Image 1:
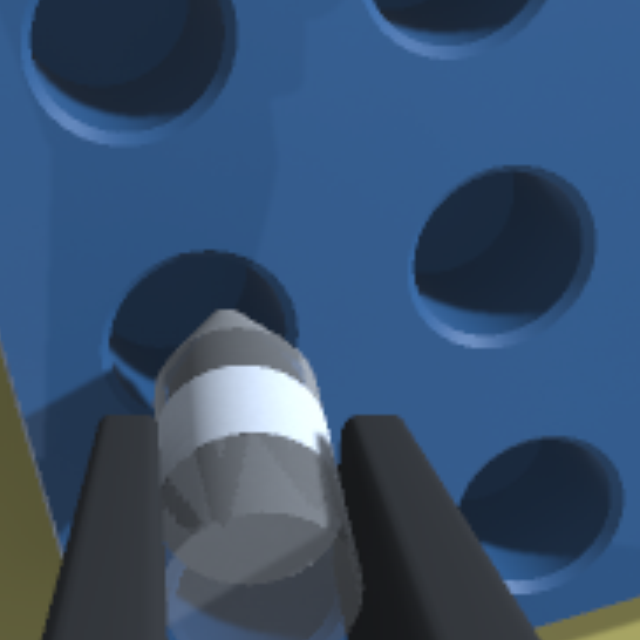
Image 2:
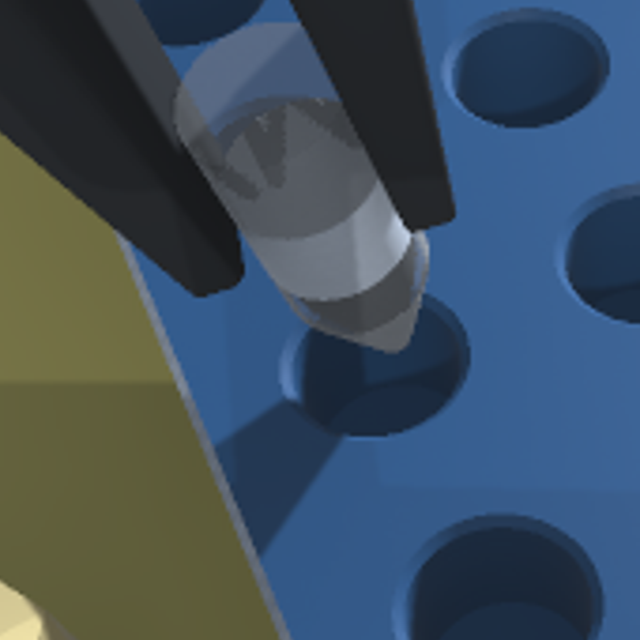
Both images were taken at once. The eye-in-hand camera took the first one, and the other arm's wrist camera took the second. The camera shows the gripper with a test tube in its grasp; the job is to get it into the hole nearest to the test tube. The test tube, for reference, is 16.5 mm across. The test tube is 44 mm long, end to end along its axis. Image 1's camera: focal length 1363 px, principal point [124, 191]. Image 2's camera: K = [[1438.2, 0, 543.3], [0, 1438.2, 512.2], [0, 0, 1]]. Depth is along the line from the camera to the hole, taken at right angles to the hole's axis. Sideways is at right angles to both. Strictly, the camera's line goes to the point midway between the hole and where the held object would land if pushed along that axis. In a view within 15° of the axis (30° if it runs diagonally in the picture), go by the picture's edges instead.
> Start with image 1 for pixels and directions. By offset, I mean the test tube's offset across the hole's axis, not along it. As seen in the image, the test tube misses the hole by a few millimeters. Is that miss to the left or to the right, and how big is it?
To the right, 3 mm

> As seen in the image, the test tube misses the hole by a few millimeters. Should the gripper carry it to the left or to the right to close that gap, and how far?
To the left, 3 mm

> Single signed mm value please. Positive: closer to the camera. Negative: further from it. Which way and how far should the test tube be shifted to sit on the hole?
-1

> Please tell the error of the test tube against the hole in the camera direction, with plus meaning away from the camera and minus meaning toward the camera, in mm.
-1 mm

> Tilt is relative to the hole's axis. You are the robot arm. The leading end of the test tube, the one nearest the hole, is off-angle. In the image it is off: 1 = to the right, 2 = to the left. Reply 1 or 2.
1

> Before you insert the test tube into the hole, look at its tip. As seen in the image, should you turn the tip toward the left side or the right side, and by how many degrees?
The left side, 10.0 degrees
